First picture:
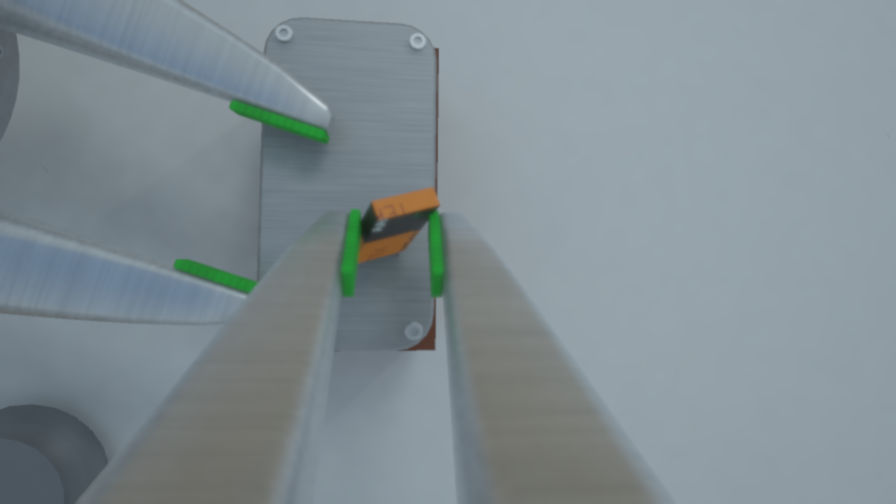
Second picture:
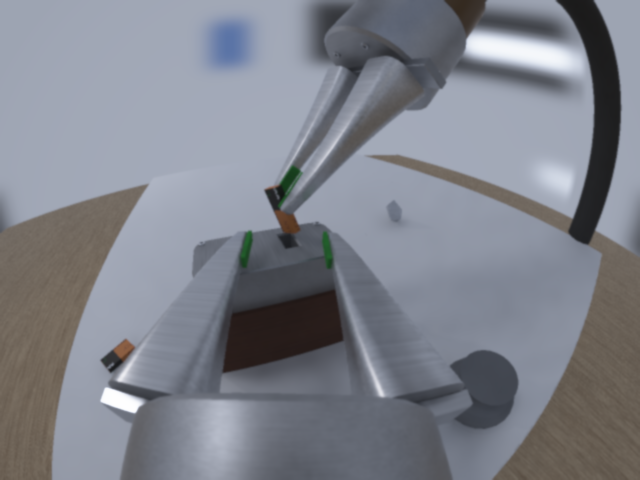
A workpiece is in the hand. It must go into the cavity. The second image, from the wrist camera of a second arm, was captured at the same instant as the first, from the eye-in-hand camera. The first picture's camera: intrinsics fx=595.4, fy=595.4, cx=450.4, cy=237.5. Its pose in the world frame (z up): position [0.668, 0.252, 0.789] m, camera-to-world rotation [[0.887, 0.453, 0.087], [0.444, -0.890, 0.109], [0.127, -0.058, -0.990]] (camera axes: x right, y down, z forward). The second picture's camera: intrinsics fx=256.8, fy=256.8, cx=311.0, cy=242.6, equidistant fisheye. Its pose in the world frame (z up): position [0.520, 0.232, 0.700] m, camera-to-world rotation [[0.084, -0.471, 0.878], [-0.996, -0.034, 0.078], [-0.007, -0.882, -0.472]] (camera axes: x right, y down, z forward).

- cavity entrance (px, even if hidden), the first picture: [359, 236]
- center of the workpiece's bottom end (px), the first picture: [375, 249]
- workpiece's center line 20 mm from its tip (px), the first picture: [394, 221]
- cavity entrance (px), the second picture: [288, 239]
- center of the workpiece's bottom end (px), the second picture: [291, 231]
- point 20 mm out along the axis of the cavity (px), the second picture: [287, 209]
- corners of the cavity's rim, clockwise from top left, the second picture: [278, 234], [290, 232], [299, 245], [286, 247]
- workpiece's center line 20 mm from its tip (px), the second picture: [279, 203]
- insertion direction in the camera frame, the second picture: [0.01, 0.88, 0.47]
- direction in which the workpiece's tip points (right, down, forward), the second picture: [0.36, 0.86, 0.36]
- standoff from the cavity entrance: 3.2 mm
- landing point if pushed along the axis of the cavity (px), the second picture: [291, 235]
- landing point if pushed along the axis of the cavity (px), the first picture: [375, 250]

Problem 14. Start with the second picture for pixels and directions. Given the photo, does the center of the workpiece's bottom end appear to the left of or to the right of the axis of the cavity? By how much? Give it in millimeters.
right, 2.3 mm

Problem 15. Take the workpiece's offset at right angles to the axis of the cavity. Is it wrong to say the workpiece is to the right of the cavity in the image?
No

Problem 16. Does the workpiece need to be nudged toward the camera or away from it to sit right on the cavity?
Toward it

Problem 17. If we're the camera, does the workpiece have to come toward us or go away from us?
toward us

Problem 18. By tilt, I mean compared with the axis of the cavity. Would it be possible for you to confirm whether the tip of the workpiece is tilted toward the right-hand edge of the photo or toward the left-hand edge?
It is tilted toward the right-hand edge.

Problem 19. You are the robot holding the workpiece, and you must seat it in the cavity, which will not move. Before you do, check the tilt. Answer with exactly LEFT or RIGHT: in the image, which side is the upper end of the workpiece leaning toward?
LEFT

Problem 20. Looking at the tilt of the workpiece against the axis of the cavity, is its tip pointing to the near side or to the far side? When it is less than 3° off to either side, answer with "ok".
near side

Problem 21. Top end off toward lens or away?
away

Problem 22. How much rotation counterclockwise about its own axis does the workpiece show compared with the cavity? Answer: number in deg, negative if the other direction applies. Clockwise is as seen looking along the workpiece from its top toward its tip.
+19

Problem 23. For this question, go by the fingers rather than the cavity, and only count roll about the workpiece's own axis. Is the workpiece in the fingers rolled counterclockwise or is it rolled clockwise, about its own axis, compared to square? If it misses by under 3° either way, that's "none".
counterclockwise

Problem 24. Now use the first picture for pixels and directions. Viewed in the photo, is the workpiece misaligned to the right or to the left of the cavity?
Right
